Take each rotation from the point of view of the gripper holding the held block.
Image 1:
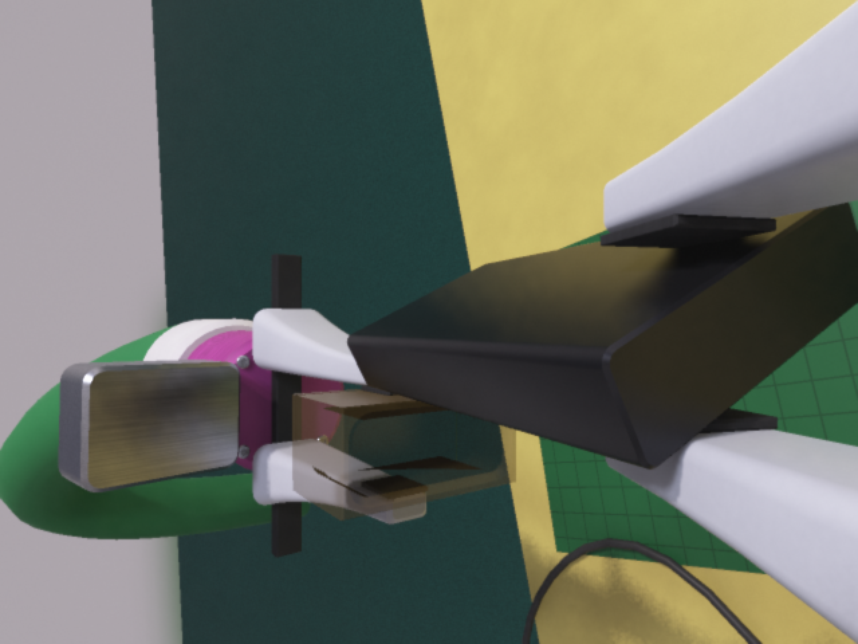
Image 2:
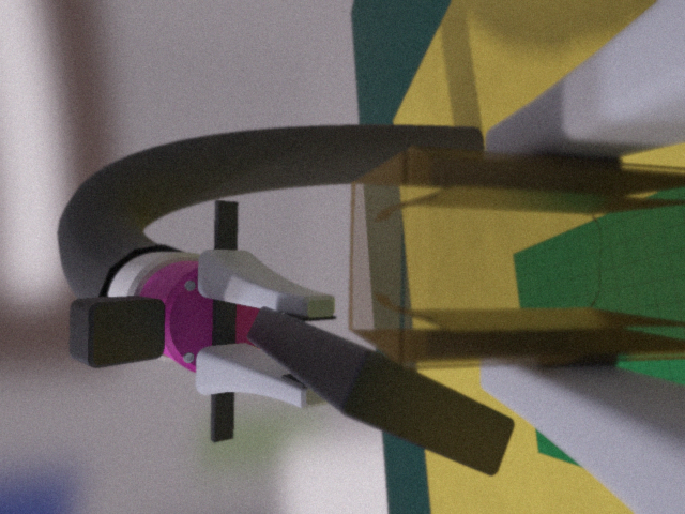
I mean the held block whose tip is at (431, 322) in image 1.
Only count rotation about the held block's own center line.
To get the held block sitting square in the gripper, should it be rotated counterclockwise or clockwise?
Clockwise
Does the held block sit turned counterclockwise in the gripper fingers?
Yes
